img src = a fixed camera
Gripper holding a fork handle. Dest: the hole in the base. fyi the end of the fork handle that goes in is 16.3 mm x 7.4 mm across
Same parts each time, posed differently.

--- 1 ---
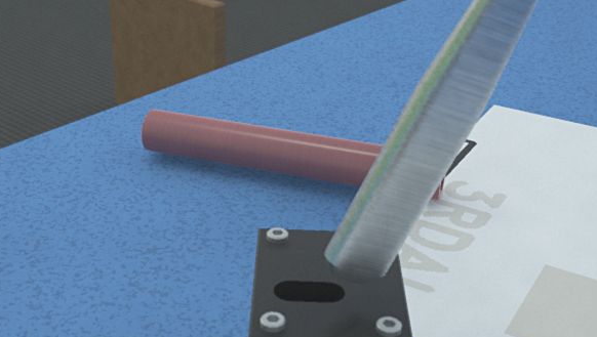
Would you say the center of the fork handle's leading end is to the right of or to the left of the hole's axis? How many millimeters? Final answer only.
Right, 9.1 mm

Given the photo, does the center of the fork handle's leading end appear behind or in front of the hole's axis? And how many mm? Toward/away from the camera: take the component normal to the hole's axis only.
In front, 2.6 mm

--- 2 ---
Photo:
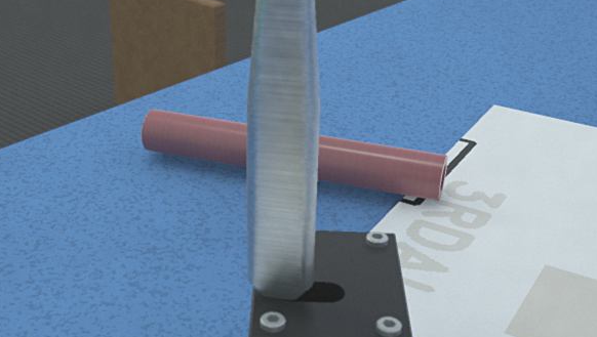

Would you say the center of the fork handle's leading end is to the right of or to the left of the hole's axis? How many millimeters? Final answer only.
Left, 7.2 mm

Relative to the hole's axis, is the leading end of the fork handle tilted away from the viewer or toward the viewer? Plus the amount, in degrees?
Toward, 1 degree

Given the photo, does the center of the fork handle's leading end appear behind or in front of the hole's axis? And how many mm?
In front, 2.0 mm
